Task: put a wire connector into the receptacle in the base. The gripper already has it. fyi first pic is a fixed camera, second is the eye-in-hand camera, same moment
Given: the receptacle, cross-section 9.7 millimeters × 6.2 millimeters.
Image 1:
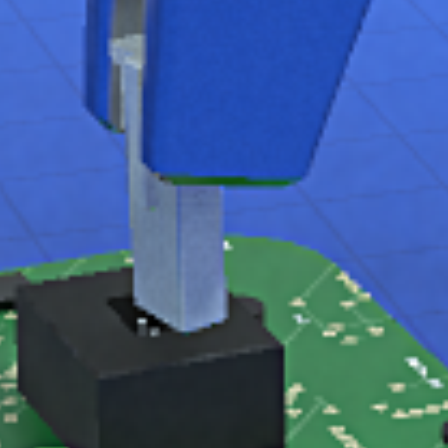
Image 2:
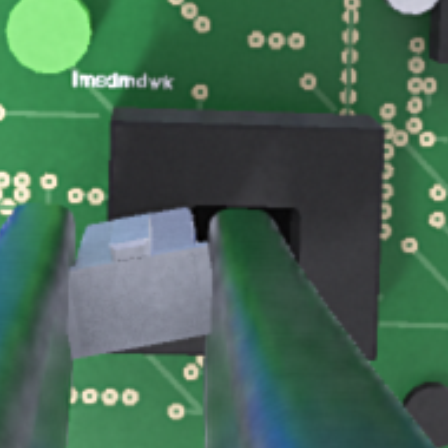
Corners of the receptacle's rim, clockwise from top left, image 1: (102, 299), (158, 290), (194, 326), (137, 336)
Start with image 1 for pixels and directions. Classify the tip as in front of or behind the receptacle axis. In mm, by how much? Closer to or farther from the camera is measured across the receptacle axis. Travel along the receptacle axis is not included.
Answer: In front, 8.0 mm
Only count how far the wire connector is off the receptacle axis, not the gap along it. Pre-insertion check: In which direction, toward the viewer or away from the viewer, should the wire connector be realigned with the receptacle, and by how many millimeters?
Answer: Away from the viewer, 8.0 mm
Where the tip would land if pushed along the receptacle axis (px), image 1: (181, 346)
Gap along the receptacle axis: 3.7 mm
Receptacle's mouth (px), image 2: (244, 241)
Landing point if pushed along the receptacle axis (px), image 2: (143, 240)
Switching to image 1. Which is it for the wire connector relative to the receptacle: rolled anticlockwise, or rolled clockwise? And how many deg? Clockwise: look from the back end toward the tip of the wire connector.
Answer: Anticlockwise, 12 degrees
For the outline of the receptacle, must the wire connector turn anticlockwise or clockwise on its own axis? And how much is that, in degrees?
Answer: Clockwise, 12 degrees
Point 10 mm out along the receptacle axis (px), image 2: (250, 262)
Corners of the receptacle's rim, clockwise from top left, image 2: (189, 204), (301, 207), (299, 278), (186, 275)
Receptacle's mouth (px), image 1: (148, 312)
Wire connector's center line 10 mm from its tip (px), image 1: (175, 221)
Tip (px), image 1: (181, 312)
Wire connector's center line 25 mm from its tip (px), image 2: (140, 295)
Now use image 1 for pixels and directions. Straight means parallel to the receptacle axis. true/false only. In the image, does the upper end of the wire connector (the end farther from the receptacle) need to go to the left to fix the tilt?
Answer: false
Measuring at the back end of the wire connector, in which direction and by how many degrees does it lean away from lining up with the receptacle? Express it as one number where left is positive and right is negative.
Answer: +2°
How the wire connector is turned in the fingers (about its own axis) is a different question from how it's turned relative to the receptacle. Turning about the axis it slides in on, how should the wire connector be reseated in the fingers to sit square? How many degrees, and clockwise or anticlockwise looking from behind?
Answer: 12 degrees clockwise
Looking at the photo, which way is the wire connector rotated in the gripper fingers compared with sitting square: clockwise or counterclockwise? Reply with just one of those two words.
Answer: counterclockwise
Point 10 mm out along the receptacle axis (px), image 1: (146, 222)
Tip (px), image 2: (142, 248)
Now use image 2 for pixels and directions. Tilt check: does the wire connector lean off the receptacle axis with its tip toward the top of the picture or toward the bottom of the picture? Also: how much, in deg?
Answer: Down, 2 degrees
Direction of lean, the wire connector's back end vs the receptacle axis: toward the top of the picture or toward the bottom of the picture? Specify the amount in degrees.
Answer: Up, 2 degrees
